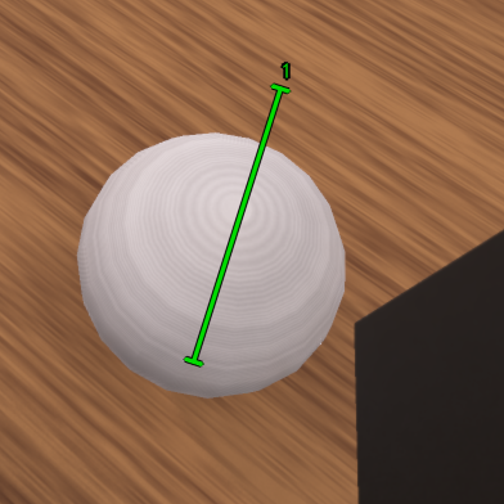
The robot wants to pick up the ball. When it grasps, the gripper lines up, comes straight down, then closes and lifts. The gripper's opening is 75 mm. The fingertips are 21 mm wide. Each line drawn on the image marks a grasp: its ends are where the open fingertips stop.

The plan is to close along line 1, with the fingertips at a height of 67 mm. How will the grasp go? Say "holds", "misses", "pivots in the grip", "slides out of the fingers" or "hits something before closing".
slides out of the fingers
